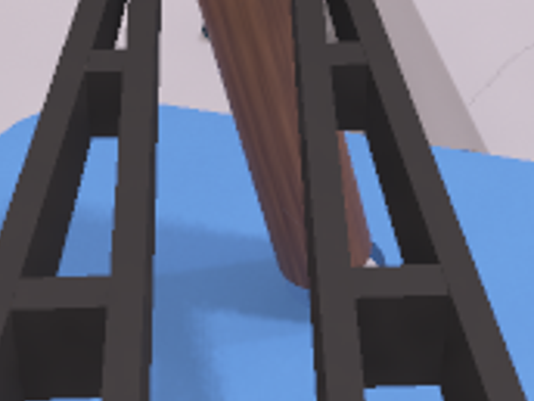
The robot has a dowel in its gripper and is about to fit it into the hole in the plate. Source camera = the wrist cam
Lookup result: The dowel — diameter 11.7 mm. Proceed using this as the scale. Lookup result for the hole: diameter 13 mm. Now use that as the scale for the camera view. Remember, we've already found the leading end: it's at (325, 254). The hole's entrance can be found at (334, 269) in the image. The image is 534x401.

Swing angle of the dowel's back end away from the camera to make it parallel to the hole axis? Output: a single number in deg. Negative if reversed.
1
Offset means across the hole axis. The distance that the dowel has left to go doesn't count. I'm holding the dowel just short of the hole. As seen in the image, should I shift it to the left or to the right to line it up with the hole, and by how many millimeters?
To the right, 0.9 mm
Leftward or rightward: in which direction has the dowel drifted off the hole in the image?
Leftward
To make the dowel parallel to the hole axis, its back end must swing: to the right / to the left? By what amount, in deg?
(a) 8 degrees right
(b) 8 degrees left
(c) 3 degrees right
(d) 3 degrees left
a
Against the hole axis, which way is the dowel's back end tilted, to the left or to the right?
Left
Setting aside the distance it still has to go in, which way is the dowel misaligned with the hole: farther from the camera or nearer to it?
Nearer
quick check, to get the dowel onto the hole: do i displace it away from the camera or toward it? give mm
away from the camera, 2.9 mm
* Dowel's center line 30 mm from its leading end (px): (273, 69)
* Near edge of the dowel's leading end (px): (328, 287)
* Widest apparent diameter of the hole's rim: 104 px
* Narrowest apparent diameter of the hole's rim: 84 px
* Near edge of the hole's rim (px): (337, 312)
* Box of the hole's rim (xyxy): [282, 228, 386, 312]
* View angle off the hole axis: 41 degrees
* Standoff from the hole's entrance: 5.9 mm
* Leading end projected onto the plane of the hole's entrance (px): (328, 288)
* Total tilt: 8 degrees
